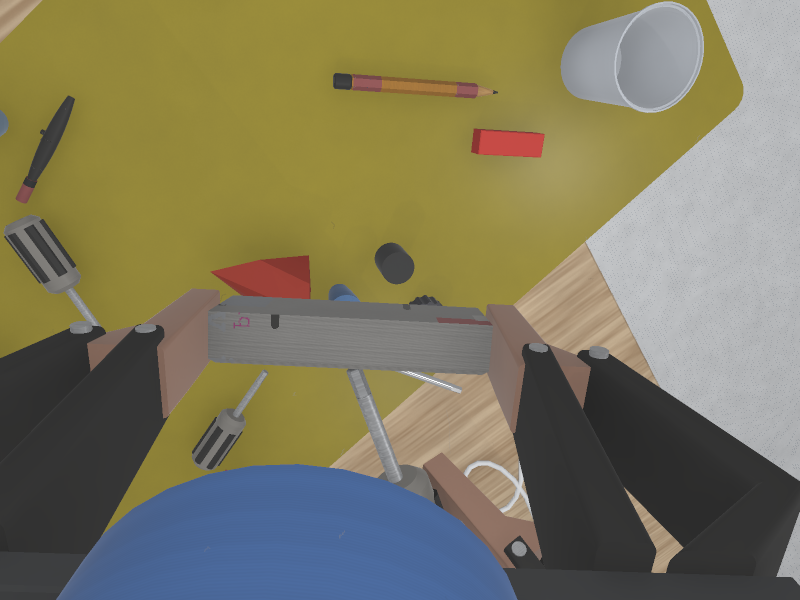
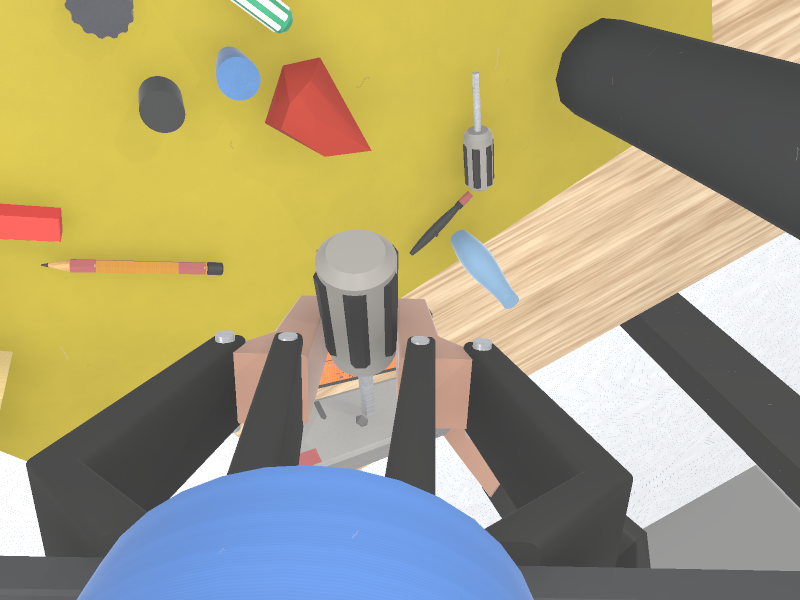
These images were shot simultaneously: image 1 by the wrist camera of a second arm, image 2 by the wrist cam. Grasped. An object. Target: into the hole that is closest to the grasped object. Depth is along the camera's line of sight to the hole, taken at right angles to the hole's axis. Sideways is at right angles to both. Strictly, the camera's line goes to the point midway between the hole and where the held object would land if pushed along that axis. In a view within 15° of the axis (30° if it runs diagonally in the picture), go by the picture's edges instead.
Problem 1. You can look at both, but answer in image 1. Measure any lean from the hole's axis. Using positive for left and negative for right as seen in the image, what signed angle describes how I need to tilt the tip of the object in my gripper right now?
-22°

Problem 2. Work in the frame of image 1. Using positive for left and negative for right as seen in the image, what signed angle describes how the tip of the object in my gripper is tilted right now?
22°

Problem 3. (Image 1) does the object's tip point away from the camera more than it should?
no

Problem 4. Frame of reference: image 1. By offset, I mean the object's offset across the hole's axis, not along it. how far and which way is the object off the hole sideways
2.5 mm left

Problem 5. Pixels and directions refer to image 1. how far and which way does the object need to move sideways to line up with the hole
2.5 mm right

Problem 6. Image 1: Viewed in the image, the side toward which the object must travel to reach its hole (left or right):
Right

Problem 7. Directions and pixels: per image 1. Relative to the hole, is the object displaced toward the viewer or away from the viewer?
Away from the viewer

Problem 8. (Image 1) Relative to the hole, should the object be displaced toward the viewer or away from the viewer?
Toward the viewer
